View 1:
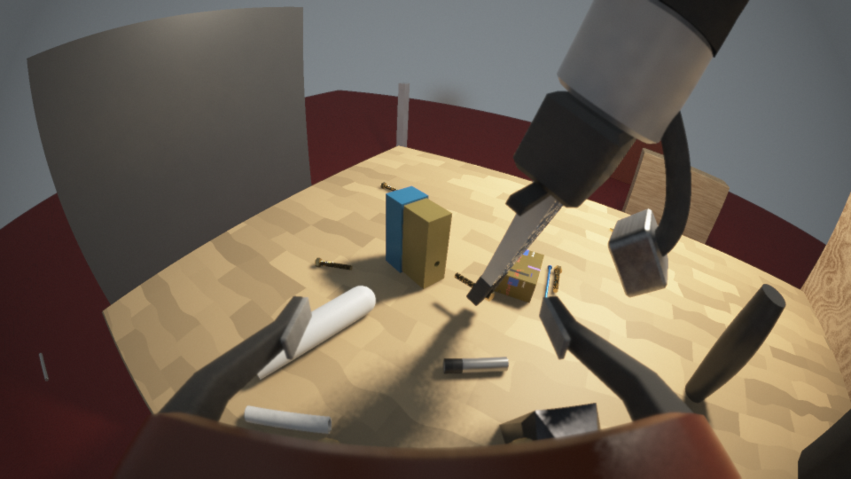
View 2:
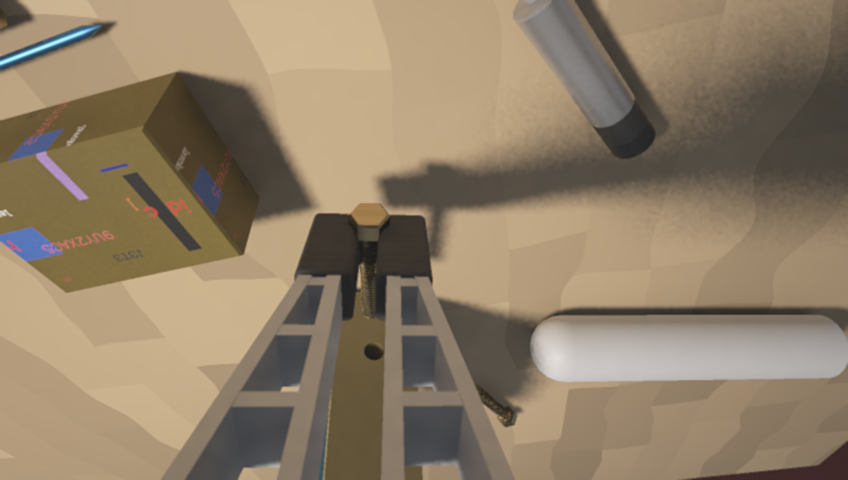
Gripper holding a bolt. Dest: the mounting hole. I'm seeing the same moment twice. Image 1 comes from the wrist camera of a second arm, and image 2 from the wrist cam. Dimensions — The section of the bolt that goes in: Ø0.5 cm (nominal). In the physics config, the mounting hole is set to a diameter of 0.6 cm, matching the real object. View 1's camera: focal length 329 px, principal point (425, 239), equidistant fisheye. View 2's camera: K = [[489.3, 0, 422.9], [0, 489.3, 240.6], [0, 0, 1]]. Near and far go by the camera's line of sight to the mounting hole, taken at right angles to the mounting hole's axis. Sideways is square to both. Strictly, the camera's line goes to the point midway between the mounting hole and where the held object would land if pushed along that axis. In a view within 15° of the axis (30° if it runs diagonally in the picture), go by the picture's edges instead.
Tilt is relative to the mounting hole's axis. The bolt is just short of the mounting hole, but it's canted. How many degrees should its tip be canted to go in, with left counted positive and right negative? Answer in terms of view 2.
+7°
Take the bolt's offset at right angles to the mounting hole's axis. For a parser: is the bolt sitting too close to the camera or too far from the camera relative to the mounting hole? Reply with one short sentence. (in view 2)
It is too close to the camera.
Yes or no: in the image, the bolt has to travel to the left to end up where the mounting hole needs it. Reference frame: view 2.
No
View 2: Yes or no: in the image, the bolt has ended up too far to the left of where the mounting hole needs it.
Yes
